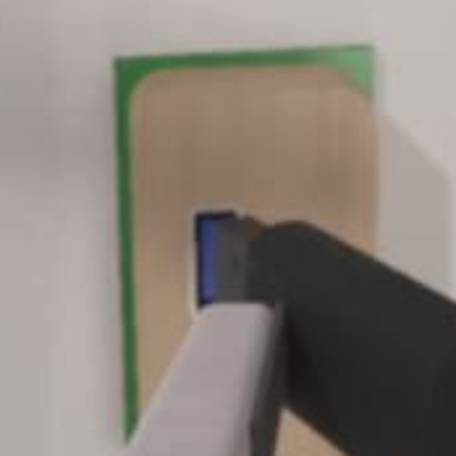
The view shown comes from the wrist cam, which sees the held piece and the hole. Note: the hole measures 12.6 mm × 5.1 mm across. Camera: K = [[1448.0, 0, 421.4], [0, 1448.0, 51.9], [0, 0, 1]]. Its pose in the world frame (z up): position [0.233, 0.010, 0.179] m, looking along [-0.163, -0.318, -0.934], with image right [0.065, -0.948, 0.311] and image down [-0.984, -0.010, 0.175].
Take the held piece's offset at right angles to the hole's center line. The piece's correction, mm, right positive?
-1 mm
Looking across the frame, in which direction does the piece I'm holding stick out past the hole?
To the right.
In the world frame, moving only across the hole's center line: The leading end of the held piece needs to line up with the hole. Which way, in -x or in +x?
-x
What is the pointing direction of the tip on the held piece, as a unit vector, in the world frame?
[-0.02, 0.24, -0.97]
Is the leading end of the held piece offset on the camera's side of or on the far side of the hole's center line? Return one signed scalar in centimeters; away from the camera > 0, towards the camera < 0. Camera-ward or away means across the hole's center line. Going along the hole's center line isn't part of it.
-0.4
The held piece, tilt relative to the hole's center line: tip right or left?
left
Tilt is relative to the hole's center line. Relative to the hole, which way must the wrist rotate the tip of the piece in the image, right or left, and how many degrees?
Right, 20 degrees
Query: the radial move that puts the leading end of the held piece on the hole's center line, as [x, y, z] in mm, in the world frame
[-4.6, 0.3, -0.1]
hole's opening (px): [216, 262]
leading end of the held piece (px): [232, 271]
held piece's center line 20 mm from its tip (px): [322, 330]
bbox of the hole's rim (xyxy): [193, 209, 238, 314]
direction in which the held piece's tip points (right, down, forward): [-0.53, -0.15, 0.83]
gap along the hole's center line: 1.7 cm
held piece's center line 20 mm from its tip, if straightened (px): [250, 341]
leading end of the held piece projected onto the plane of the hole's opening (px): [220, 224]
